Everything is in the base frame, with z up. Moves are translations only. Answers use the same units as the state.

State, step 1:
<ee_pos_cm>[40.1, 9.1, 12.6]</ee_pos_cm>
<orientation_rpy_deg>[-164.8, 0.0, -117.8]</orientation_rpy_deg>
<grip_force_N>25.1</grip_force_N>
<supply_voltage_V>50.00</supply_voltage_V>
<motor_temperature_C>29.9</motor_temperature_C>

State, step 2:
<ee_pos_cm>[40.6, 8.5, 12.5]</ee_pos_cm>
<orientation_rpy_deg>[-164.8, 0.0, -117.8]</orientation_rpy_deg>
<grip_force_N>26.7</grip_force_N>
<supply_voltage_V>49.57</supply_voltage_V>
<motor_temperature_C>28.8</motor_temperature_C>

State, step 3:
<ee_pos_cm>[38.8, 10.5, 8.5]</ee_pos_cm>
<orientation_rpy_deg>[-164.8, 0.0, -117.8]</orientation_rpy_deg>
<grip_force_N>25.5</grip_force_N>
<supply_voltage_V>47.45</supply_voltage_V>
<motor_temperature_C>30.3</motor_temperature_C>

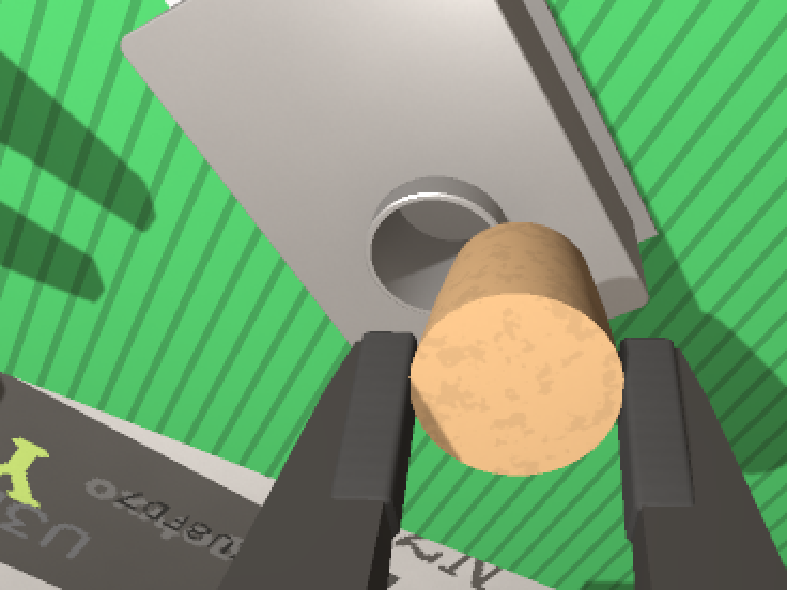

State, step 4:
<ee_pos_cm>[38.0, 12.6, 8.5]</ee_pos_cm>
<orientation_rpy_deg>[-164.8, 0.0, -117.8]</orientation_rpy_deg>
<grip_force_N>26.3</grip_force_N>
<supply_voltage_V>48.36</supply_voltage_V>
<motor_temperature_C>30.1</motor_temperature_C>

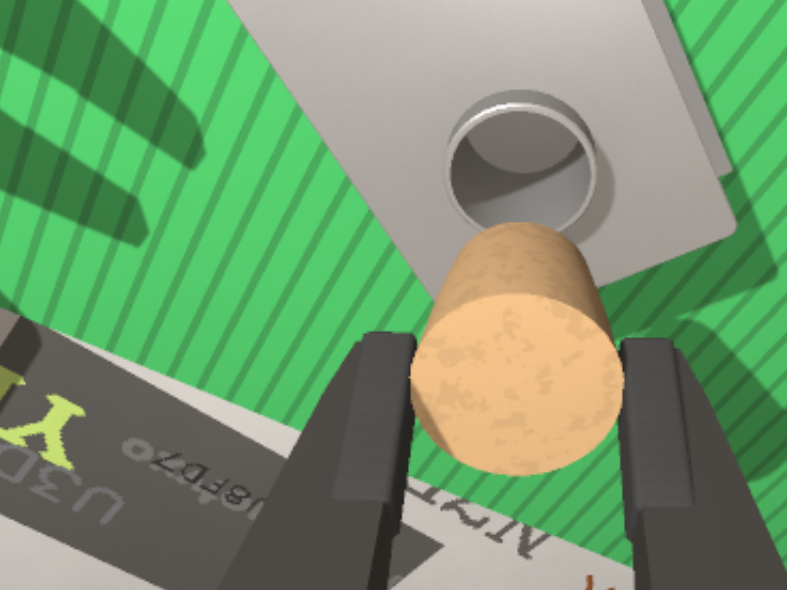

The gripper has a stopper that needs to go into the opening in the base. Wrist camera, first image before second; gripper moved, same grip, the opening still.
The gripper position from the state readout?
[38.0, 12.6, 8.5]

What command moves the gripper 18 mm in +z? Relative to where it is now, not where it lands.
[0.0, 0.0, 1.8]
